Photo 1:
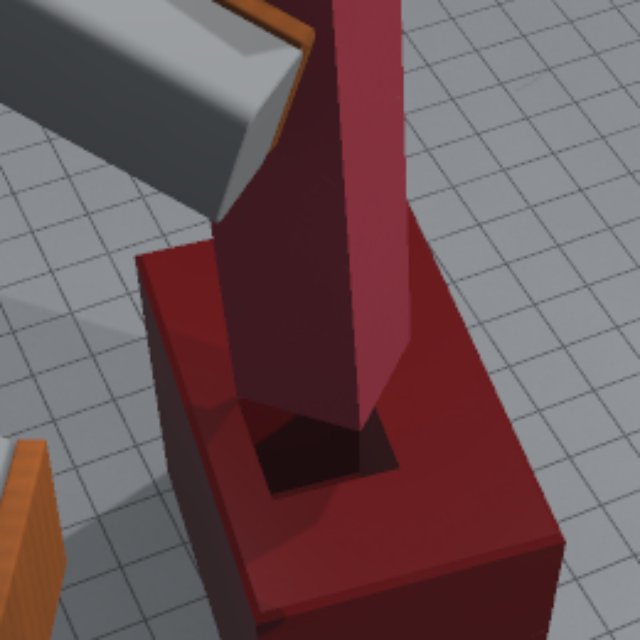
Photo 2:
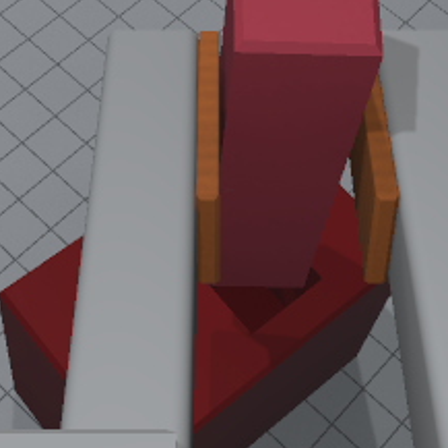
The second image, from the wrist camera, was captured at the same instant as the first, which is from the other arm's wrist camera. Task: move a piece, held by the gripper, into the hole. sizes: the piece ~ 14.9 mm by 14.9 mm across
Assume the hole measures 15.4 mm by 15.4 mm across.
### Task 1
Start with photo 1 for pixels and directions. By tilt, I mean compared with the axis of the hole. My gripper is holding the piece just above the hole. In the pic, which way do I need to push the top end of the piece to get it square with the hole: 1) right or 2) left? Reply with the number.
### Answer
1
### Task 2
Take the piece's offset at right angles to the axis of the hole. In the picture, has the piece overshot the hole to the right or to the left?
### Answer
It has overshot to the right.
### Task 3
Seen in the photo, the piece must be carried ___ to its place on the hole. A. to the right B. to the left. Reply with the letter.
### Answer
B
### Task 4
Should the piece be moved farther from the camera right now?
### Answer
No
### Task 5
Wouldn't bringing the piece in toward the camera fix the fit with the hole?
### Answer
Yes
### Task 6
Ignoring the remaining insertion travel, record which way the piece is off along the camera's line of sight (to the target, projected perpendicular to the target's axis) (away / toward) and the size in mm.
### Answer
Away, 1.3 mm
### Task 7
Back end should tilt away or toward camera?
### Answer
toward
